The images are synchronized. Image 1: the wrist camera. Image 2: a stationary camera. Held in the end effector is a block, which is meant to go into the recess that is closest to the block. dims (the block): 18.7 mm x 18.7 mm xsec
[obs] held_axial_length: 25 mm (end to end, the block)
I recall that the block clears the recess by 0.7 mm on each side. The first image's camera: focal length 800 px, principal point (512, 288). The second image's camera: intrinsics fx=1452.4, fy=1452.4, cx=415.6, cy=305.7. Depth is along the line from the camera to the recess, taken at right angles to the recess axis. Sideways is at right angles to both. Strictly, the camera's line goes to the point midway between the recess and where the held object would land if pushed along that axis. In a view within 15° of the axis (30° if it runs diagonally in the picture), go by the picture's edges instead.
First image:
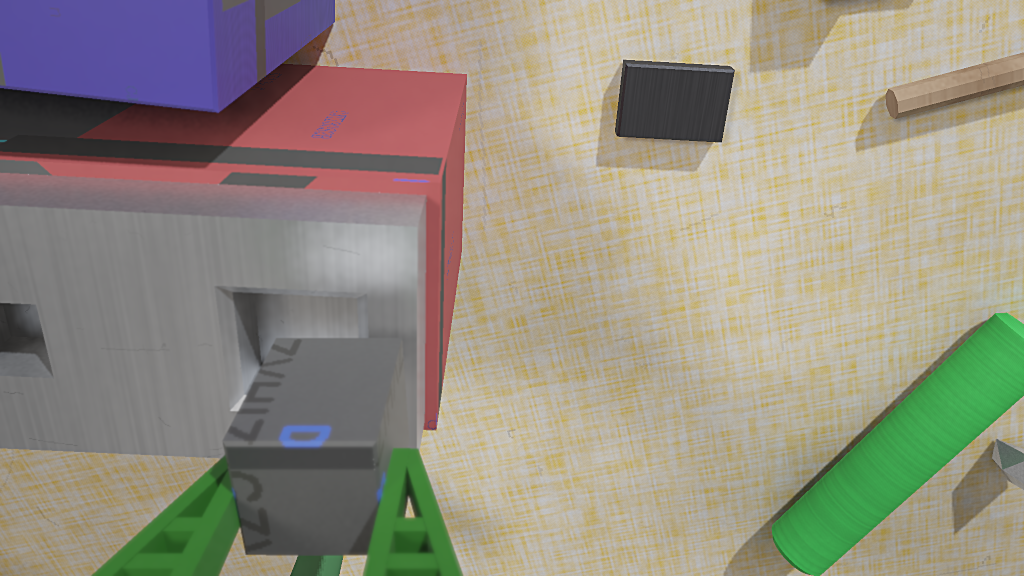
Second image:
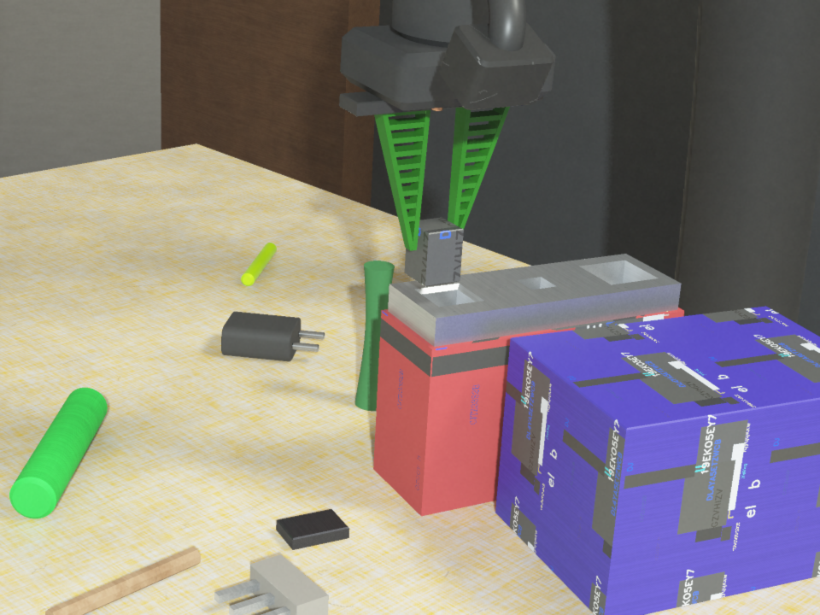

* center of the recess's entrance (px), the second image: (449, 295)
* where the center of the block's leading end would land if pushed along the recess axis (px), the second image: (430, 297)
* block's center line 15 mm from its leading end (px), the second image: (434, 246)
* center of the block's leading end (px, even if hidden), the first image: (345, 388)
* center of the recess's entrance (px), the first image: (296, 354)
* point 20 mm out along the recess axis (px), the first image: (261, 427)

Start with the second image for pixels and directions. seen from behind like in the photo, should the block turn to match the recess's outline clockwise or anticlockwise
clockwise

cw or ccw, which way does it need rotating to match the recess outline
cw
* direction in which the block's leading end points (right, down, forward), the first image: [0.00, -0.45, 0.89]
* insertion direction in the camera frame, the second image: [-0.06, 0.93, 0.36]
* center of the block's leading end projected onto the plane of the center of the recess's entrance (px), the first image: (356, 354)
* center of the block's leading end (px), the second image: (432, 277)

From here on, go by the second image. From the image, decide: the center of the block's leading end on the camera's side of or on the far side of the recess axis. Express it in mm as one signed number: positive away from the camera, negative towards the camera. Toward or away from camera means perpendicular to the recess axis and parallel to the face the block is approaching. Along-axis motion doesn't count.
-5.4

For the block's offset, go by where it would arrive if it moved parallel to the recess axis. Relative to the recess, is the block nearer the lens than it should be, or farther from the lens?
Nearer
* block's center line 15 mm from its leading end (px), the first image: (325, 450)
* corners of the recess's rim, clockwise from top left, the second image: (420, 290), (457, 285), (478, 299), (440, 304)
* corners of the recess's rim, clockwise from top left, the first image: (228, 297), (354, 303), (358, 407), (240, 401)

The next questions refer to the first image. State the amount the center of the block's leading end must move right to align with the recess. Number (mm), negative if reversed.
-9.2
